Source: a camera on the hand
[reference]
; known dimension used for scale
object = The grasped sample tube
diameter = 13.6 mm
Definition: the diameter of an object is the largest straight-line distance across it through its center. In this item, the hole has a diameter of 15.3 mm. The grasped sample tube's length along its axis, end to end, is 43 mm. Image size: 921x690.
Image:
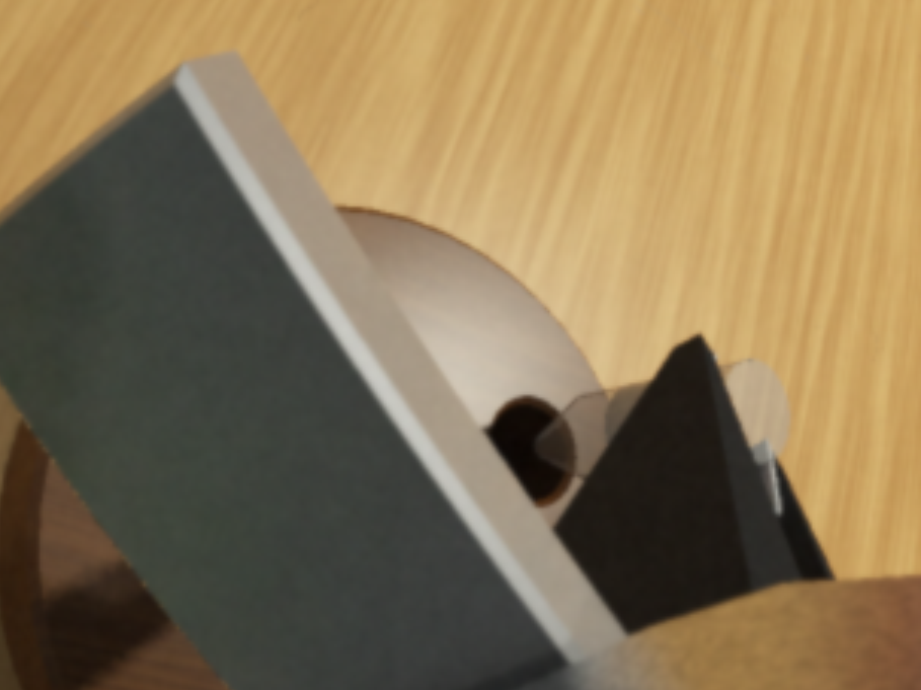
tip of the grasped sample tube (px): (542, 446)
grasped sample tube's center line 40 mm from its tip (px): (739, 414)
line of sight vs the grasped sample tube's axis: 40°
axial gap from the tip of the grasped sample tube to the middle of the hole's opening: 0 mm
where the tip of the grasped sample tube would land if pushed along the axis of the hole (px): (541, 447)
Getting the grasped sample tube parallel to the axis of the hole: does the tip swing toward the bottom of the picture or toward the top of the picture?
down
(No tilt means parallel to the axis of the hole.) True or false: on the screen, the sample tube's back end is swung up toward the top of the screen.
False
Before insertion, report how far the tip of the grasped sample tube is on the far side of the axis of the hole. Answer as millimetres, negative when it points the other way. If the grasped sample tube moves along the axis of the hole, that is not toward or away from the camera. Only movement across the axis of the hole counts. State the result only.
2
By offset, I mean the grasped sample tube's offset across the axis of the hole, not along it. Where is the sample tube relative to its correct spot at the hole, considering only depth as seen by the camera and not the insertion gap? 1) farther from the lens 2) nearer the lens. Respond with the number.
1
